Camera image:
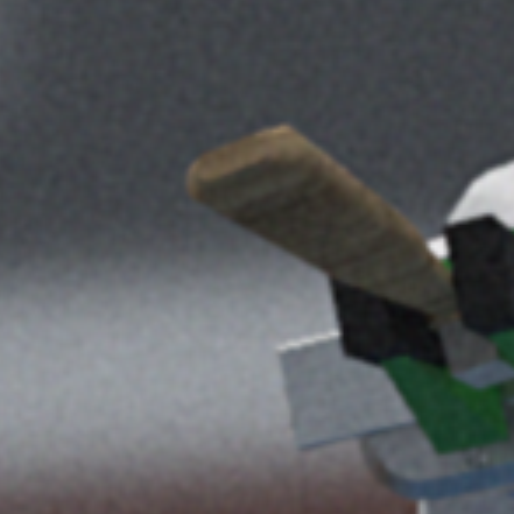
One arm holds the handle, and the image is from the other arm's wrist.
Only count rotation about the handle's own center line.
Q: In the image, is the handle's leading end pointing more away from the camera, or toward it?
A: toward
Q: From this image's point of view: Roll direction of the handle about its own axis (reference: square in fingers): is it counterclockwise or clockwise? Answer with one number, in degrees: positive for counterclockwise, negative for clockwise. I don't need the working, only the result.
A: 5.6
